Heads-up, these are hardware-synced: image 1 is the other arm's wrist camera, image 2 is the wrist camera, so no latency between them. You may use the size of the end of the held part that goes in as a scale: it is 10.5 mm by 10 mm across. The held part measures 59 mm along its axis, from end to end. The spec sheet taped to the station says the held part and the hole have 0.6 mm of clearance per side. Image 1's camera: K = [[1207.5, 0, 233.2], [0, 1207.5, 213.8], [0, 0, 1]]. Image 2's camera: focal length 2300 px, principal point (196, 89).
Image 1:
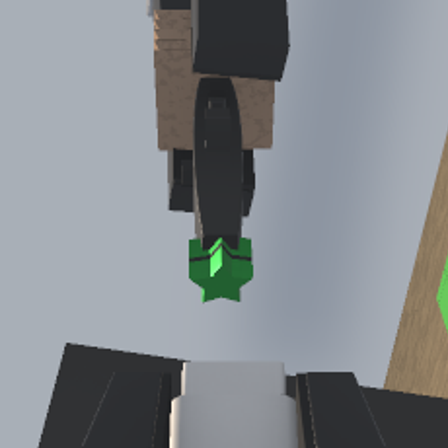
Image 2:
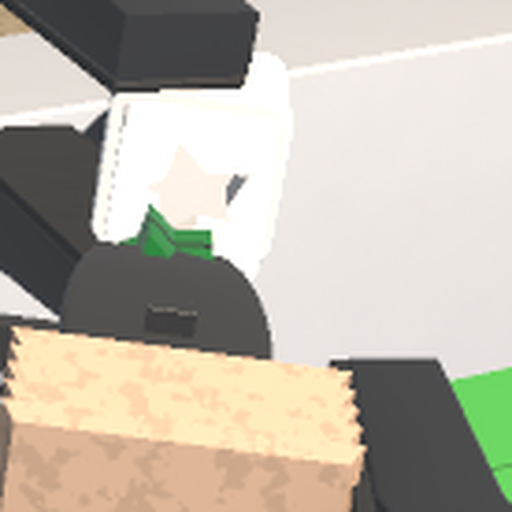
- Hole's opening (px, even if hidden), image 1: (233, 390)
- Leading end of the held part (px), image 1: (221, 286)
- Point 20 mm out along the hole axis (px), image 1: (233, 290)
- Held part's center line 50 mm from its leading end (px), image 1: (214, 87)
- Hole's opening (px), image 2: (189, 203)
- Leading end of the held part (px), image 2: (160, 254)
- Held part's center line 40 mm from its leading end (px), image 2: (160, 449)
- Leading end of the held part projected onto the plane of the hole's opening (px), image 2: (164, 180)
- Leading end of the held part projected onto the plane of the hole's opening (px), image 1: (220, 380)
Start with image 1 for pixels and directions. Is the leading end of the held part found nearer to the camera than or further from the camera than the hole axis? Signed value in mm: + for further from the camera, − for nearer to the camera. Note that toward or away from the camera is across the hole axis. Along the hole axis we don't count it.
-3
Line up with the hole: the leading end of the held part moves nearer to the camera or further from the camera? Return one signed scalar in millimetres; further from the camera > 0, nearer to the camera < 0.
3
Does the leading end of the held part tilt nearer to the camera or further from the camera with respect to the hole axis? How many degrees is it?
Nearer, 1°
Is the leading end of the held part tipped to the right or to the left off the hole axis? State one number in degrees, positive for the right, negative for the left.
2
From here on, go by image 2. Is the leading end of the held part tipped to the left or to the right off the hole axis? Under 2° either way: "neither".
neither
